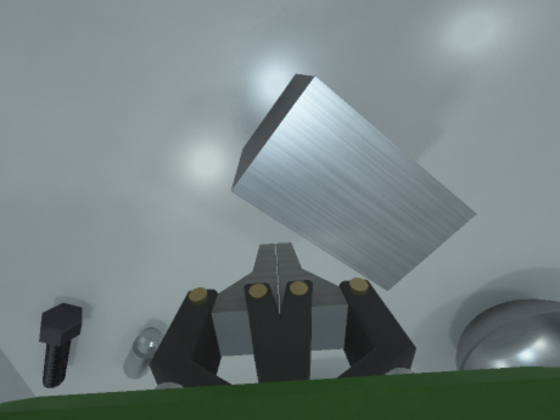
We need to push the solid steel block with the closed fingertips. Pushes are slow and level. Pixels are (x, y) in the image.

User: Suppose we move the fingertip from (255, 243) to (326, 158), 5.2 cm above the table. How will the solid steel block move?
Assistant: It slides, and turns clockwise by about 40° (seen from above).
